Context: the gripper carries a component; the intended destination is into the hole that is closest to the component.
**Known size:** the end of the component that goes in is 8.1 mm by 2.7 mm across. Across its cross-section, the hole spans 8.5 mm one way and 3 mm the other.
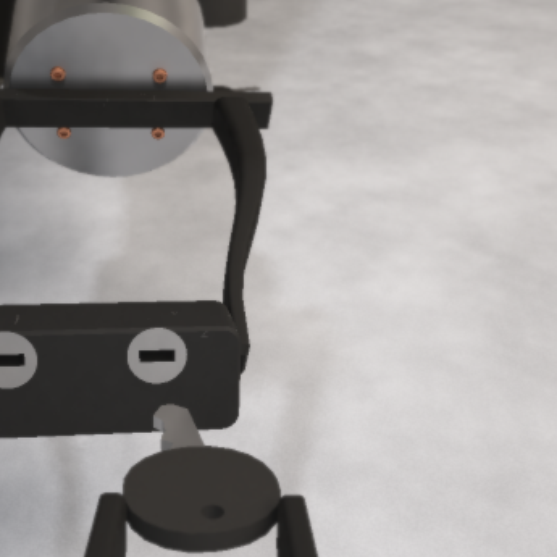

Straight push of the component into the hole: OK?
No. Tilt the component's back end 7° left, pivoting on its tip. Move the component 0.6 mm left and 7.9 mm towards the camera. Then push it straight in.
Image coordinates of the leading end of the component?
x=167, y=410
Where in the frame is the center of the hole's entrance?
x=157, y=355
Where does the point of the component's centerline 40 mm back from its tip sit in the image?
x=209, y=513
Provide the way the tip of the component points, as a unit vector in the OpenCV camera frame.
[-0.24, -0.29, 0.93]
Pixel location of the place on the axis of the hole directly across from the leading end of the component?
x=159, y=378
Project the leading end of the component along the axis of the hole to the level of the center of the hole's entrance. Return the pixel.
x=163, y=386
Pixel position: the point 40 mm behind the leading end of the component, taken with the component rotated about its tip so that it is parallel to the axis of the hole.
x=181, y=515
